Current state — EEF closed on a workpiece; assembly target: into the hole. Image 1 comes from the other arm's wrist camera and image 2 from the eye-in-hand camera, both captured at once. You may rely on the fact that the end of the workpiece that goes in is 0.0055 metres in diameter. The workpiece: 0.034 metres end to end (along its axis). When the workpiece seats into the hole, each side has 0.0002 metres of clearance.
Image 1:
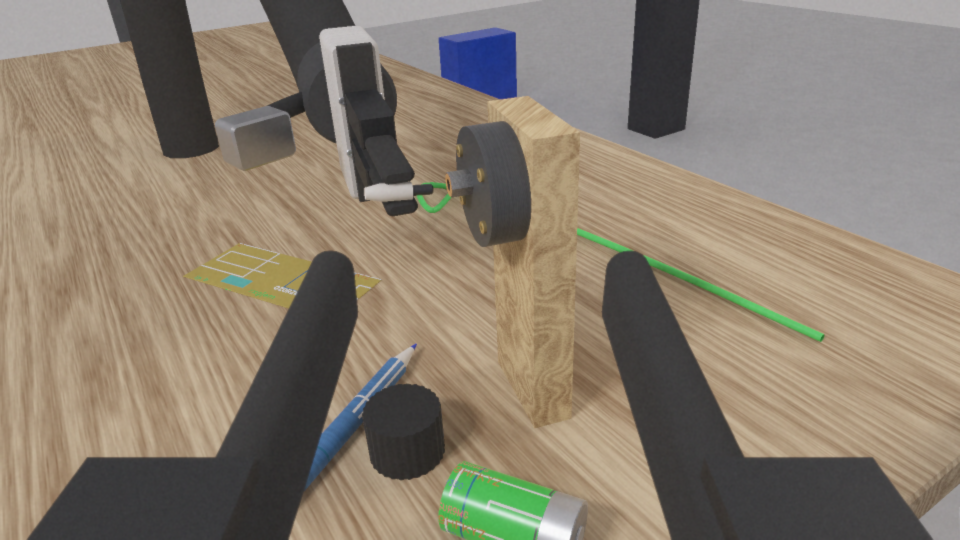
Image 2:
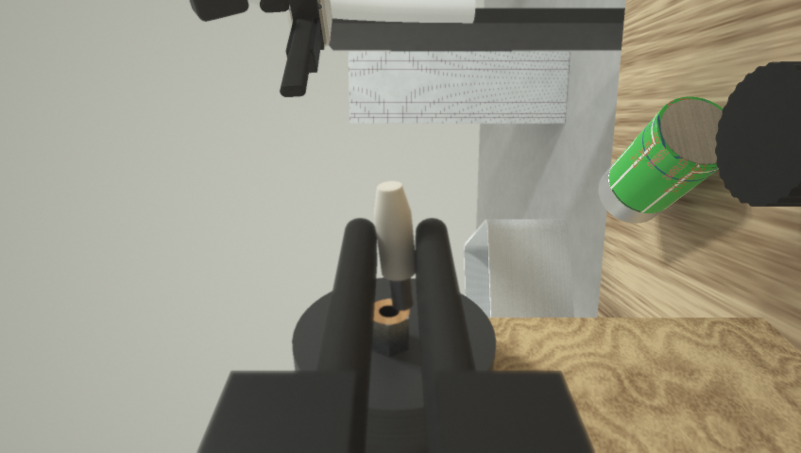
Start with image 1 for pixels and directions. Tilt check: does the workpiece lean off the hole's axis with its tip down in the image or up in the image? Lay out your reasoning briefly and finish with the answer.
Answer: Tip at (432, 189)
30 mm back along its center line: (373, 193)
If it were straight, that would be at (373, 198)
The difference has a component of 5.6 px up in the image
At about 2.05 px/mm, that's 5.6 / 2.05 = 2.7 mm
Its rear end leans asin(2.7 / 30) = 5° that way, so its tip points down in the image
Answer: down
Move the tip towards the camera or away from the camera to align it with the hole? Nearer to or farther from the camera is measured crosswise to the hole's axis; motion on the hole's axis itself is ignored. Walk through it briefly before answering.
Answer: Image 1: tip at (432, 189), hole at (448, 185)
Image 2: tip at (403, 306), hole at (389, 311)
Let g be the gap along the axis, d the offset away from image 1's camera, and s the offset downward in image 1
s ≈ 0.7 mm
In image 1 it looks 8.3 mm out along the axis: 0.98 g + 0.21 d = 8.3
In image 2 it looks 1.2 mm out along the axis: 0.8 g - 0.55 d + 0.23 s = 1.2
Solving: g = 6.8 mm, d = 8.0 mm
Answer: towards
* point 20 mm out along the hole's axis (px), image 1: (409, 191)
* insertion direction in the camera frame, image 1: [0.95, -0.19, 0.24]
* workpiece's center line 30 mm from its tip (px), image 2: (391, 202)
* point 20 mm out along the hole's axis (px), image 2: (388, 248)
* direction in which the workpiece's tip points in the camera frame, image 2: [0.10, 0.88, 0.46]
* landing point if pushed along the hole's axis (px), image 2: (402, 327)
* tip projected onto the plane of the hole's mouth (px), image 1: (445, 186)
